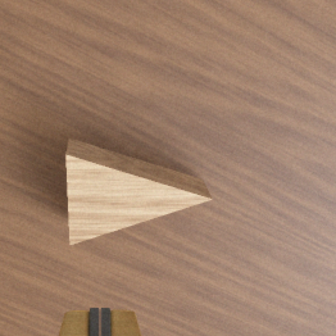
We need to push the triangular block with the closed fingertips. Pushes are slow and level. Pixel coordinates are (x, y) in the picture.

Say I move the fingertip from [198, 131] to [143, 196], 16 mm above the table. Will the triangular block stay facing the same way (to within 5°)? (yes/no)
no
